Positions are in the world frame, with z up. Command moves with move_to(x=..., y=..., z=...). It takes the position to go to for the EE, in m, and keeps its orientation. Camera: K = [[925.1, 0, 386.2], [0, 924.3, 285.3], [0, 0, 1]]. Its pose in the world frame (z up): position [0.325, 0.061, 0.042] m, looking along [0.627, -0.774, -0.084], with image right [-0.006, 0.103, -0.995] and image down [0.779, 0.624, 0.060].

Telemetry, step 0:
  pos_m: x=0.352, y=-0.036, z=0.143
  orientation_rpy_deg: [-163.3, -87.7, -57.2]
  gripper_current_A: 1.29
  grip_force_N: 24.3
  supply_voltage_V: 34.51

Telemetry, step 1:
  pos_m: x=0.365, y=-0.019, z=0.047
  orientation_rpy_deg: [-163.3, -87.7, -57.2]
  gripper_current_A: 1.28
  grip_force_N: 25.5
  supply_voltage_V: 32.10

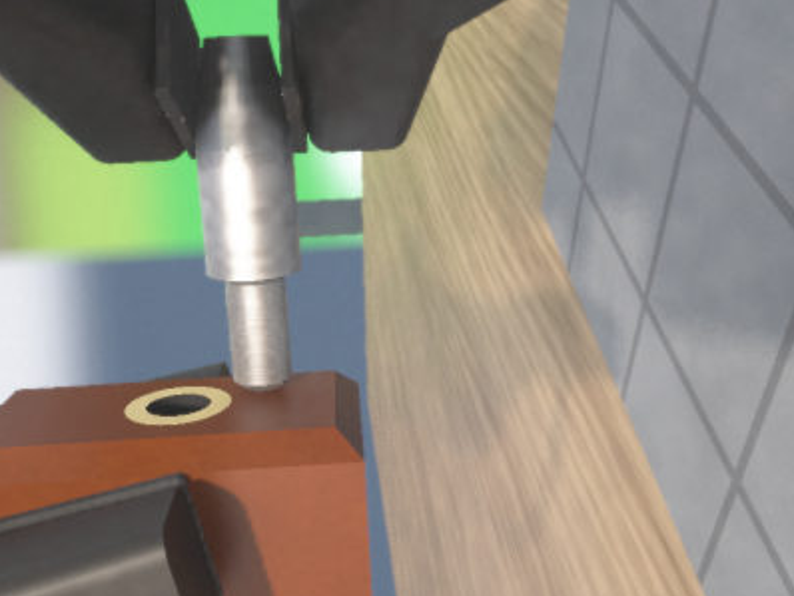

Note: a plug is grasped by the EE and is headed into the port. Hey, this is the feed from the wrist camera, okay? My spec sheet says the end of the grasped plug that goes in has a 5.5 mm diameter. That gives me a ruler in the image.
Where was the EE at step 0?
x=0.352, y=-0.036, z=0.143
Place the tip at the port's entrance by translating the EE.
move_to(x=0.364, y=-0.016, z=0.055)
